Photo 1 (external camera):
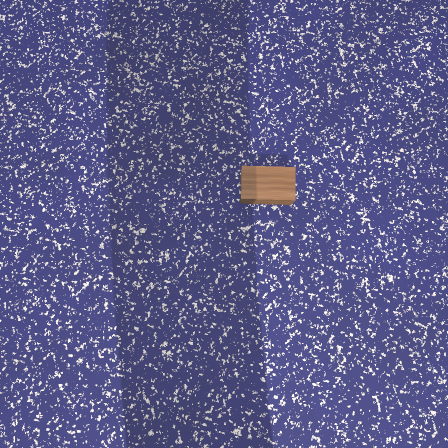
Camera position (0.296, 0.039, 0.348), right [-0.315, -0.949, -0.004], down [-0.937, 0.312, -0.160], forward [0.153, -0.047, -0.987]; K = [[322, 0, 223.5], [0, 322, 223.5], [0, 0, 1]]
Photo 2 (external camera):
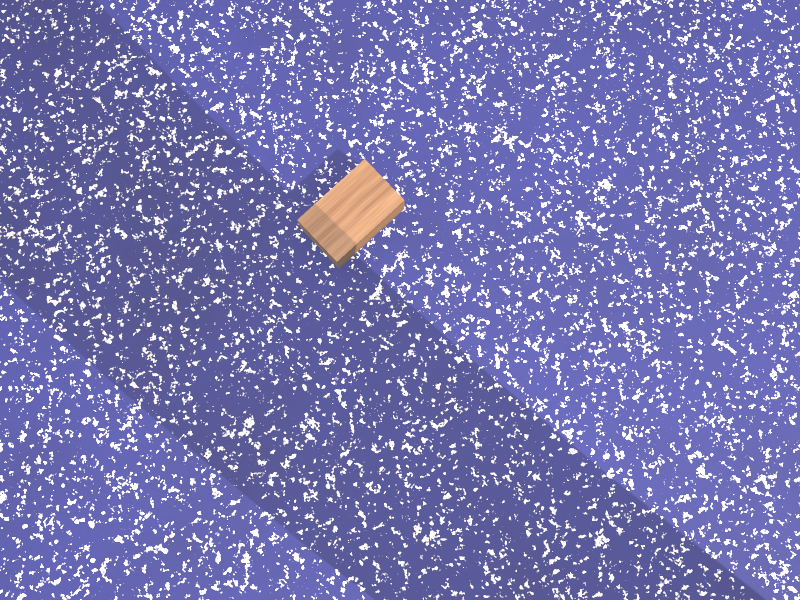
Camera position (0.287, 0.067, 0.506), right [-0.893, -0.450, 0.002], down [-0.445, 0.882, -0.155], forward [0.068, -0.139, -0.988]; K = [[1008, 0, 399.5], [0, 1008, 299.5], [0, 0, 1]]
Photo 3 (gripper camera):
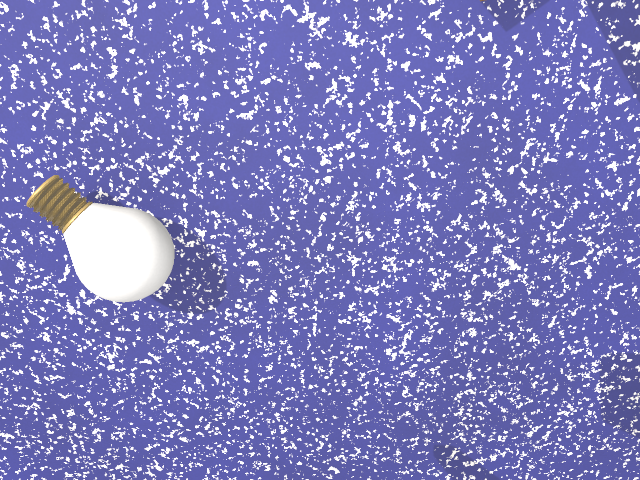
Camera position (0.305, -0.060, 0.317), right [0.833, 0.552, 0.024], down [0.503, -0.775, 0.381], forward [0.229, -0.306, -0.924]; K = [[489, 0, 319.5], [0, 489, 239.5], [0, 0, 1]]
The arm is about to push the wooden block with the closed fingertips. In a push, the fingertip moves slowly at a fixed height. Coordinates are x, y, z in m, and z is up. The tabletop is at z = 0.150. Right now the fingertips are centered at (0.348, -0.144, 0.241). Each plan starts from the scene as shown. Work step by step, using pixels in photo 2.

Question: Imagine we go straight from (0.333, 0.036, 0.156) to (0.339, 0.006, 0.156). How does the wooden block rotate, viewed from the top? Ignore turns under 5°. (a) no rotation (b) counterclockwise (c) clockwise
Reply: Center of mass: (351, 214)
Path: (319, 320) to (344, 237)
The line of the push goes through the center of mass.
That leaves almost no lever to turn it.
Answer: a

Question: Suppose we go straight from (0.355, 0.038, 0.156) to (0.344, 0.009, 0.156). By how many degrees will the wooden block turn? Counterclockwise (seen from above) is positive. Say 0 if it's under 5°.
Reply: Center of mass: (351, 214)
Path: (261, 296) to (326, 237)
The line of the push goes through the center of mass.
That leaves almost no lever to turn it.
Answer: 0

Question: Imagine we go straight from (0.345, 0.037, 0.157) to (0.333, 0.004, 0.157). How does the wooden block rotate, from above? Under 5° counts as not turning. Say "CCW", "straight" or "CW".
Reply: Center of mass: (351, 214)
Path: (289, 305) to (362, 239)
Looking along the push, its line passes 0.009 m right of the center of mass.
Pushing on the right turns it counterclockwise.
Answer: CCW
